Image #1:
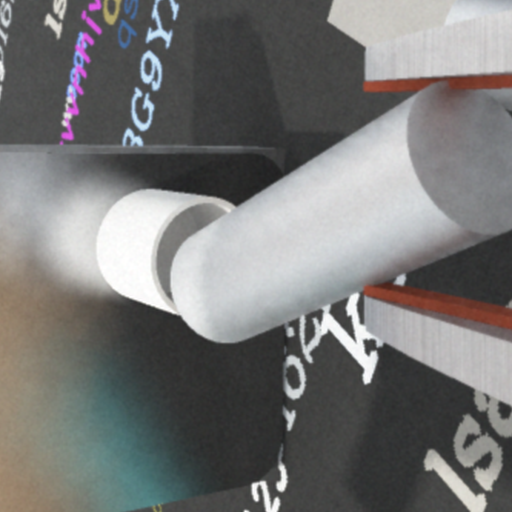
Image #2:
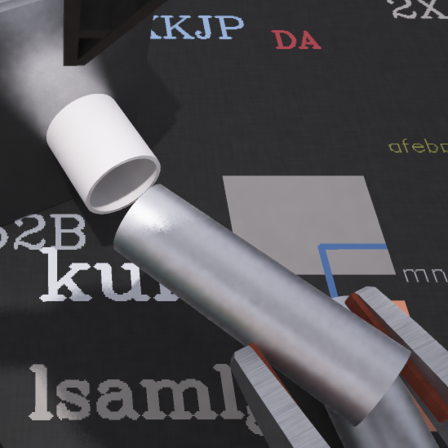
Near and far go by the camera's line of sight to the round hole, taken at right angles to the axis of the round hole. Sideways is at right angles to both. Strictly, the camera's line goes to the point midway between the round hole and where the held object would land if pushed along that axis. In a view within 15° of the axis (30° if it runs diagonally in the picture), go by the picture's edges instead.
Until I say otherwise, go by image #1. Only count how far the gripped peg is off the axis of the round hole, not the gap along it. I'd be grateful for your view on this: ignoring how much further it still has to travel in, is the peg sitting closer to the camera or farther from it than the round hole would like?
closer

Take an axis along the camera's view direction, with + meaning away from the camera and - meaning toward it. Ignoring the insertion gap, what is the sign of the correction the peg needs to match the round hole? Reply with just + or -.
+

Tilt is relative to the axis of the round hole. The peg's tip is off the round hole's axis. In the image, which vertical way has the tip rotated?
Down

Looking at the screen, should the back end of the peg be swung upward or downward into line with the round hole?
downward

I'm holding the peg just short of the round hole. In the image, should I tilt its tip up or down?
Up

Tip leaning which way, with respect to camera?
Away from the camera.

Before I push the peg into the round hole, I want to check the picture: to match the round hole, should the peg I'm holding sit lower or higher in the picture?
higher

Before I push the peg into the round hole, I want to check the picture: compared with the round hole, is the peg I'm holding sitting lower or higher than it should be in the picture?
lower
